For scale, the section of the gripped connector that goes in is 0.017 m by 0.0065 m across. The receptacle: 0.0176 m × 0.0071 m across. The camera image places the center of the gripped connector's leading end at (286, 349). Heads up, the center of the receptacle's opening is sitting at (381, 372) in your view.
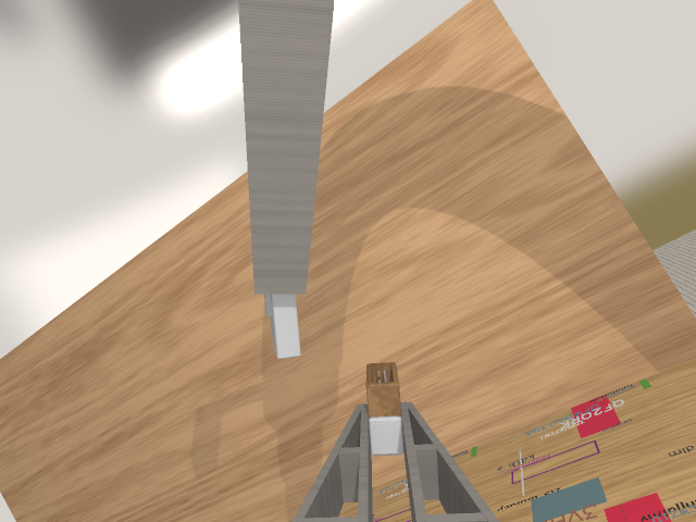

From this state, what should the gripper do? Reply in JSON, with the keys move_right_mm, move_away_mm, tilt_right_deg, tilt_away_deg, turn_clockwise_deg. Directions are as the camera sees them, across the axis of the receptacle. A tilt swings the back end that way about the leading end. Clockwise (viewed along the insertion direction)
{"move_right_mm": 29.0, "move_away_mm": 18.0, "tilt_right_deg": 0, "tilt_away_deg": 0, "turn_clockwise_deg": 16}
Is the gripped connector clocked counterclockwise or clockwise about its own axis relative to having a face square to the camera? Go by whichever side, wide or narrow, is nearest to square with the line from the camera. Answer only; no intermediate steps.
counterclockwise
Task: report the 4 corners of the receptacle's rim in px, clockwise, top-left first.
(371, 364), (391, 363), (393, 381), (371, 383)
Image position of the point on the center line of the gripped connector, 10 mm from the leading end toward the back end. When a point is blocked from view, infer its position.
(283, 315)
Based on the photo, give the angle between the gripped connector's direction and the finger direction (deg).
6
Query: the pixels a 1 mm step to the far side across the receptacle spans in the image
1.1
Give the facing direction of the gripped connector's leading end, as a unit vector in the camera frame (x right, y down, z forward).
[0.08, 0.99, 0.10]
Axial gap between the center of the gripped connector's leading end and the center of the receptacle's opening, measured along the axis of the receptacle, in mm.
15.9 mm
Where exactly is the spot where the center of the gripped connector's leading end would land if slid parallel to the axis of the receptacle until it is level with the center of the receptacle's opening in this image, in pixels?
(291, 402)
